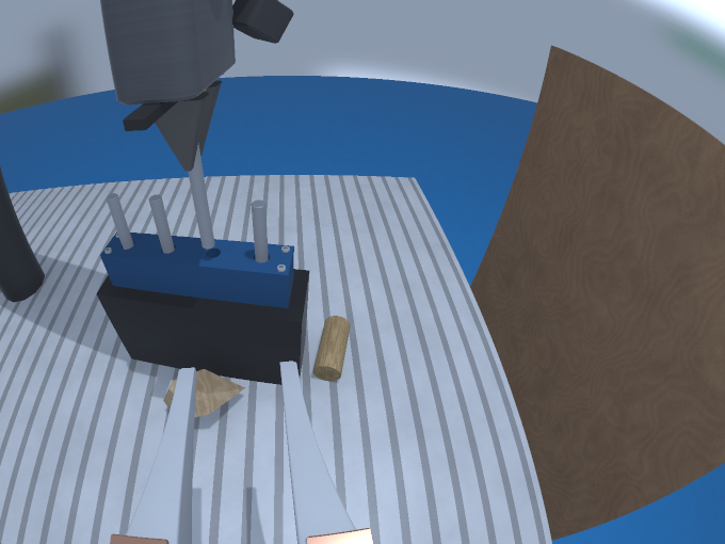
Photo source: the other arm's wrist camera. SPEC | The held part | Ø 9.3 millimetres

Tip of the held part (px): (208, 245)
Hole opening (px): (213, 252)
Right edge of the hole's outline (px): (220, 251)
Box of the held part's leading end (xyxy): [203, 242, 214, 249]
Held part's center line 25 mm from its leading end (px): (203, 216)
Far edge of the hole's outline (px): (212, 247)
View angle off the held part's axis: 53°
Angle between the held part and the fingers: 2°
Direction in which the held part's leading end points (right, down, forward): [0.03, 0.76, 0.65]
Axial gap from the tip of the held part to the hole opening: 11.1 mm
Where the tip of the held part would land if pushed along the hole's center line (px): (210, 257)
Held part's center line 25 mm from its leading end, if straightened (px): (203, 216)

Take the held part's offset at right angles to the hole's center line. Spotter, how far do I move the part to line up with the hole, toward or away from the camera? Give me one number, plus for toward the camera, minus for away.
-4.7 mm

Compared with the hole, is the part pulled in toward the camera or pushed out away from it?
Pulled in
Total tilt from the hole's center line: 2°
